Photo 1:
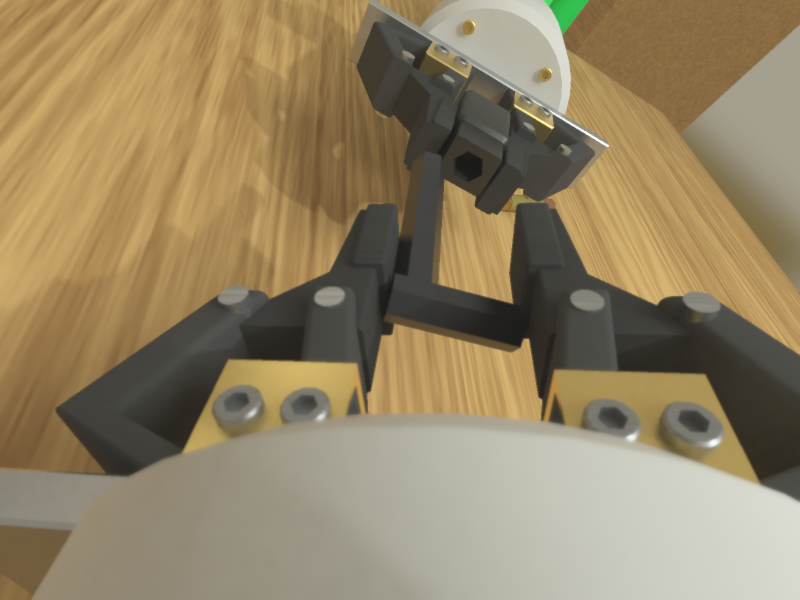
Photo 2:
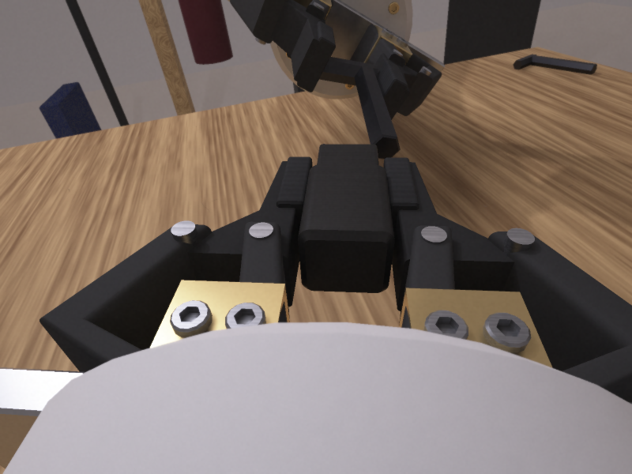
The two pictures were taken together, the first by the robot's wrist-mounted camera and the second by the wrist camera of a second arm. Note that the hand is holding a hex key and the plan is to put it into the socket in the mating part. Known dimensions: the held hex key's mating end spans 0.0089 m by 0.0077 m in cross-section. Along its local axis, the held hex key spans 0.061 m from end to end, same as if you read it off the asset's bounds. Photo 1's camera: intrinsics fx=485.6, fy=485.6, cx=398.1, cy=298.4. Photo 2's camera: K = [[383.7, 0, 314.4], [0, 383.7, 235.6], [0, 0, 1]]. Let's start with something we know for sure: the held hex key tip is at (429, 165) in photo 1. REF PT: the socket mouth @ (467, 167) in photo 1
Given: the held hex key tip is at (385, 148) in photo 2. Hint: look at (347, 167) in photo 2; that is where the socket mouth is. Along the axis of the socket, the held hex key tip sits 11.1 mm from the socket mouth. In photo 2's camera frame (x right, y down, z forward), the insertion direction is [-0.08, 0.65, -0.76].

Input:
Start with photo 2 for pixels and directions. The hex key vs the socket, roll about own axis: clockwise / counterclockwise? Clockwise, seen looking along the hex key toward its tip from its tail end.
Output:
counterclockwise
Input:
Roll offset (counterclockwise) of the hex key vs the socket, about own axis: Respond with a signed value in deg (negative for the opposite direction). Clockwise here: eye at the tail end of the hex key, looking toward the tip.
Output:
+12
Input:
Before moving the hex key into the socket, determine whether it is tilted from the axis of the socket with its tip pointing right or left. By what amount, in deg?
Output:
right, 5°
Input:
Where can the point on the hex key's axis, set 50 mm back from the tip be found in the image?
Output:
(366, 81)
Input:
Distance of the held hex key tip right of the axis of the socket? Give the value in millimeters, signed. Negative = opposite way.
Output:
+10.8
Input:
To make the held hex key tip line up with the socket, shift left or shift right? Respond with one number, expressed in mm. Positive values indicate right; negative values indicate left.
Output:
-10.8
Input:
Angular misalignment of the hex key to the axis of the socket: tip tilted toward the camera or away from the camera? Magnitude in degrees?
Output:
away, 3°
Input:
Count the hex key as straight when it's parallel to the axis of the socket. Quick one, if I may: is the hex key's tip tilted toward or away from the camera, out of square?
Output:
Away
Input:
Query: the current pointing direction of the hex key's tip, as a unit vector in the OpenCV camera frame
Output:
[0.02, 0.68, -0.73]
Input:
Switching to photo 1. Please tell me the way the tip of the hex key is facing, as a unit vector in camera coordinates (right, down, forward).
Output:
[0.10, -0.64, 0.76]
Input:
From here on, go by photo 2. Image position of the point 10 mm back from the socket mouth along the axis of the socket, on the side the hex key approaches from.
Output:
(348, 149)
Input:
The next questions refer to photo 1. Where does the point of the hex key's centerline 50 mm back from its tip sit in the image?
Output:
(415, 279)
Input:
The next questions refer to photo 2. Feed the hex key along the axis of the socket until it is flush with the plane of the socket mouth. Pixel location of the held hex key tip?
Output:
(388, 168)
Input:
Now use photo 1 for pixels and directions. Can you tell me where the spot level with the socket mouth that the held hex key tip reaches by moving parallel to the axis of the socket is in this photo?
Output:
(434, 149)
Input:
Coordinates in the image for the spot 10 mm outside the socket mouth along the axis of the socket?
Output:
(464, 182)
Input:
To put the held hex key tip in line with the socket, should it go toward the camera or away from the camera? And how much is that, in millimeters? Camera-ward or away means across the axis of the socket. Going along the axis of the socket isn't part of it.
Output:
away, 2.6 mm
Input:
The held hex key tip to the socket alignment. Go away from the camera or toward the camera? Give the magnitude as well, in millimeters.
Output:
away, 2.6 mm
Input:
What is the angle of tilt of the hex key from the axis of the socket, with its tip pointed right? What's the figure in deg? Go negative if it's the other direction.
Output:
-6
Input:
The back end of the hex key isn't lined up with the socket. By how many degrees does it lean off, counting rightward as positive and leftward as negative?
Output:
+6°
